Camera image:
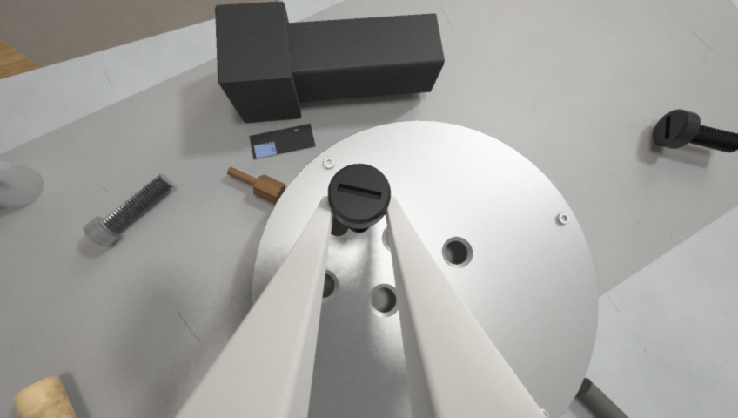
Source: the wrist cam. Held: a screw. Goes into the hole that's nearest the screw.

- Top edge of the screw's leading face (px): [359, 209]
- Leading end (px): [359, 221]
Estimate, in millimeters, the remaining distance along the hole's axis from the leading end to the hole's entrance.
Can't tell exactly from nearly end-on: probably 11 to 29 mm. A look from the side would settle it.
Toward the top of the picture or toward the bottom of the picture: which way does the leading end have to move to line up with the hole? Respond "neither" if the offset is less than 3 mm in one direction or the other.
neither
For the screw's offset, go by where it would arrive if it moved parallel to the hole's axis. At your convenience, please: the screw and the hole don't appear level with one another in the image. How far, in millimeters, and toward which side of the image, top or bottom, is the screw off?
Toward the bottom, 1 mm
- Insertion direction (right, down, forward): [-0.05, 0.19, 0.98]
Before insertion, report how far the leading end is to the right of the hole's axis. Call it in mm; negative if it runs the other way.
10
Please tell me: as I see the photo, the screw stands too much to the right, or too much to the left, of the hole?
Too much to the right
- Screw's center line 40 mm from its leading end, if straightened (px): [364, 203]
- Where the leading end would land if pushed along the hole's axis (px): [357, 225]
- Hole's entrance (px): [337, 224]
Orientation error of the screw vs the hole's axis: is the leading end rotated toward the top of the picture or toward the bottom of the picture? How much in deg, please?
Down, 5.5 degrees
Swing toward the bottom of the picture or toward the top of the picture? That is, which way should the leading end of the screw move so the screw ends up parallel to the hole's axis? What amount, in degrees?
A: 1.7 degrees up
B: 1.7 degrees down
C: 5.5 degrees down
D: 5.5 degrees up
D
